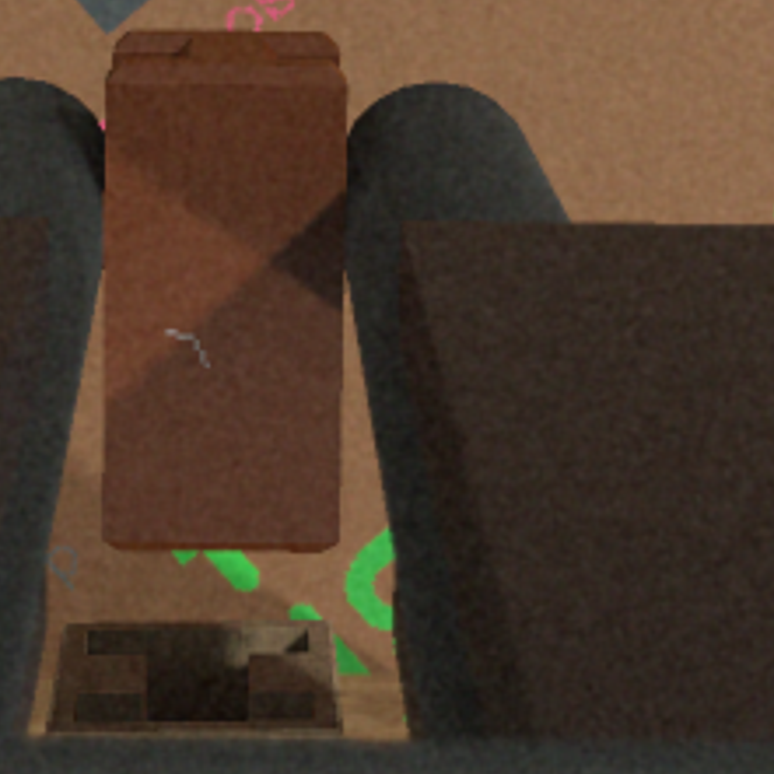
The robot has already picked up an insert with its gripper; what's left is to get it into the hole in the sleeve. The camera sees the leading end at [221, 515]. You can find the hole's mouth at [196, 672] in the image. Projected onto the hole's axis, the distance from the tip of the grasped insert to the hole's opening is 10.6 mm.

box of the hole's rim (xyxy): [74, 627, 313, 722]
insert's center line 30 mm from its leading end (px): [226, 81]
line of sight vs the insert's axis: 70 deg
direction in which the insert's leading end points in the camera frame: [-0.01, 0.99, 0.13]
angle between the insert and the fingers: 90 deg
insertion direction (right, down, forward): [0.01, 0.99, 0.11]
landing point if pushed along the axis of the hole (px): [222, 666]
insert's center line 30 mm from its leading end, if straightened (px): [216, 80]

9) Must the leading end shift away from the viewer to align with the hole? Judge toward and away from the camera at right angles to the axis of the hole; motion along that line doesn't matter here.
no

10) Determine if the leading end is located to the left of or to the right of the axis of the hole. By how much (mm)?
right, 2 mm

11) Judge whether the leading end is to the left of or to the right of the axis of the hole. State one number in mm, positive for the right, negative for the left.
2

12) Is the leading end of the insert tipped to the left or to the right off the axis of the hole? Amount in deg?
left, 1 deg

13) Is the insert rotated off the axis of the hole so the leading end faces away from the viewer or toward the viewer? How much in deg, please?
away, 1 deg

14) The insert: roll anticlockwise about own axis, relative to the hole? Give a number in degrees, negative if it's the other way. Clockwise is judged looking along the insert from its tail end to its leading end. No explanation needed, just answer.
0

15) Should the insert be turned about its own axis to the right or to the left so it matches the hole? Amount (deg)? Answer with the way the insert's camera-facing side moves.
0 deg
